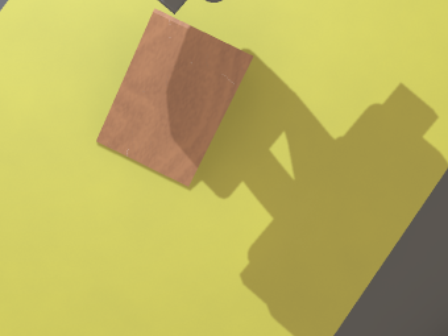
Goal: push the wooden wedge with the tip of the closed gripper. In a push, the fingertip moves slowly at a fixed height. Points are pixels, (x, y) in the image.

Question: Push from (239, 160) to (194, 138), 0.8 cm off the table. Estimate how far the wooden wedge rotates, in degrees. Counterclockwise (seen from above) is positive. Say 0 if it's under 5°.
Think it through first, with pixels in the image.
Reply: In the image, it goes mostly left.
The center of mass is at (180, 83).
The push's line passes below the center of mass.
Pushing left, below the center of mass, turns it clockwise.
Answer: -13
